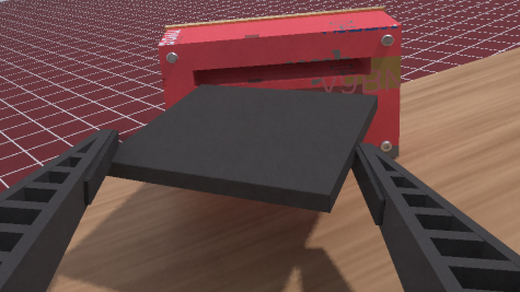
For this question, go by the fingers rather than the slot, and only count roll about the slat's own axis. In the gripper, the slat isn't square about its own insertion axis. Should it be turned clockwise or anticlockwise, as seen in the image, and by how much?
clockwise, 7°

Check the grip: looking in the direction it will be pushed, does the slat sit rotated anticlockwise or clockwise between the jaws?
It sits rotated anticlockwise between the jaws.

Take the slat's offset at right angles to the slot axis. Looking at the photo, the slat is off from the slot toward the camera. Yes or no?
No

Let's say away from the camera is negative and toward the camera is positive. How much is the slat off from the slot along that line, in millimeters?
-5 mm

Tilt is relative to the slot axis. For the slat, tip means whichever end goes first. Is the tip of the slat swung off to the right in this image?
Yes.

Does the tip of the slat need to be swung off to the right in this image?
No.
